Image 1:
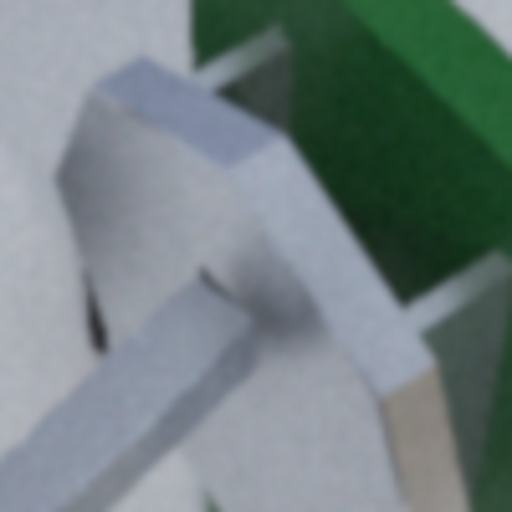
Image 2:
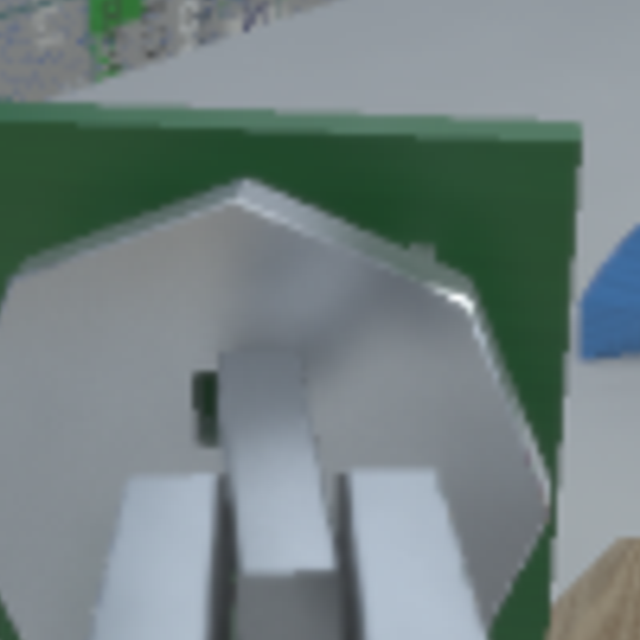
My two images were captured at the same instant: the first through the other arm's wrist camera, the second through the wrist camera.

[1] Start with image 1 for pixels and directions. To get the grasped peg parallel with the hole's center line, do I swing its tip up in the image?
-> No
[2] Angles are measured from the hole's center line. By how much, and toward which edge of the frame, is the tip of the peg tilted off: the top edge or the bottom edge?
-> 10.5° toward the top edge
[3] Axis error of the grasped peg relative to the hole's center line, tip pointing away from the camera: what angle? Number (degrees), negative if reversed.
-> 4.6
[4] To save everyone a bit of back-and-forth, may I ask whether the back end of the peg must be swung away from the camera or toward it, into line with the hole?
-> Away
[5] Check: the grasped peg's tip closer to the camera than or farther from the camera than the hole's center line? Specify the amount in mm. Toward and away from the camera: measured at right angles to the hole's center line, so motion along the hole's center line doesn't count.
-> 4.8 mm closer
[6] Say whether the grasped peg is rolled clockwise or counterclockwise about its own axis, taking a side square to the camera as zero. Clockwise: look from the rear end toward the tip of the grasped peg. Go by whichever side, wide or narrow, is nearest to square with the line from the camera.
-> Counterclockwise
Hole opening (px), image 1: [225, 316]
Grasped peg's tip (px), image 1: [226, 322]
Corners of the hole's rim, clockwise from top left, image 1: [199, 262], [251, 319], [251, 368], [201, 313]
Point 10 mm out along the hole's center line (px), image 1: [148, 364]
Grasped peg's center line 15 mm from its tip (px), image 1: [127, 416]
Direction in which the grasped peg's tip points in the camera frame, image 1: [0.67, -0.68, 0.30]
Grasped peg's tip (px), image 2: [258, 387]
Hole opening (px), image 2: [234, 411]
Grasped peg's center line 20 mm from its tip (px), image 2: [270, 474]
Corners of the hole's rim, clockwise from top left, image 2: [192, 370], [276, 374], [276, 451], [194, 446]
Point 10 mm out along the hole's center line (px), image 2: [219, 450]
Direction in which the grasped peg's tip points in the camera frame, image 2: [-0.09, -0.42, 0.90]
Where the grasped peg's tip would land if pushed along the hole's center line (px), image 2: [261, 379]
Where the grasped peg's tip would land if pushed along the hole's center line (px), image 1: [242, 313]
